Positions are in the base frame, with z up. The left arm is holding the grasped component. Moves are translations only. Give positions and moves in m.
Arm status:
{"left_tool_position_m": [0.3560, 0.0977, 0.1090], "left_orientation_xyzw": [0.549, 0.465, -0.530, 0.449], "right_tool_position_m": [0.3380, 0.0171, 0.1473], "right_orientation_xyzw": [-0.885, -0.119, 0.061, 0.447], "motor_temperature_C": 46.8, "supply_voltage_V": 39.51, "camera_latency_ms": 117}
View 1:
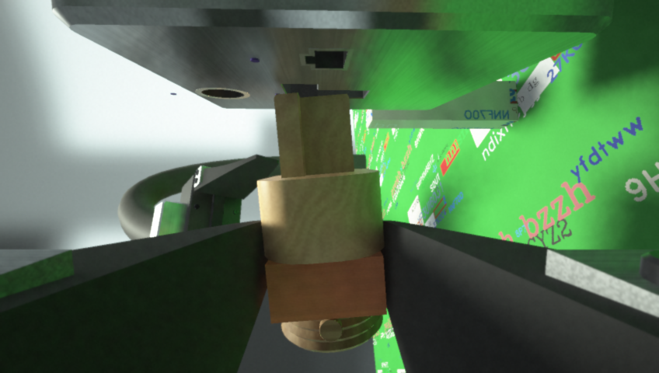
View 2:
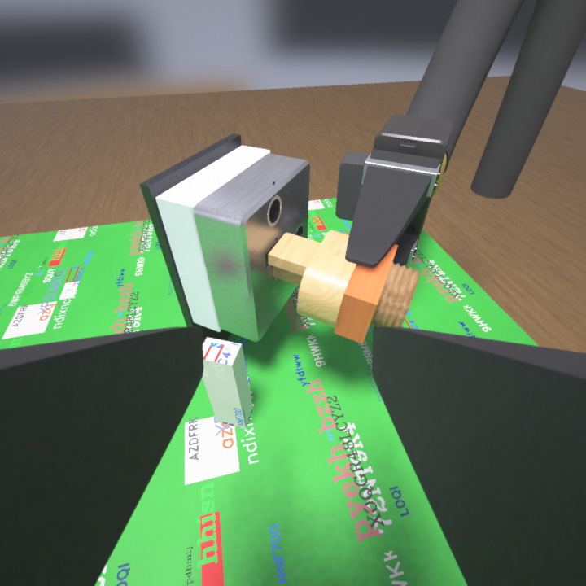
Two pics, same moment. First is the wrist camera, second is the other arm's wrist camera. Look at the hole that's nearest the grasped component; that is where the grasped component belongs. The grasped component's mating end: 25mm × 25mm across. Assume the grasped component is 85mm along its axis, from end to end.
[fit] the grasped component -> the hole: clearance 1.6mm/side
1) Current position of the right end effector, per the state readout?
[0.3380, 0.0171, 0.1473]

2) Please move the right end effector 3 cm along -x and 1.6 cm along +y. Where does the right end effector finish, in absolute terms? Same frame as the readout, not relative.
[0.3080, 0.0331, 0.1473]
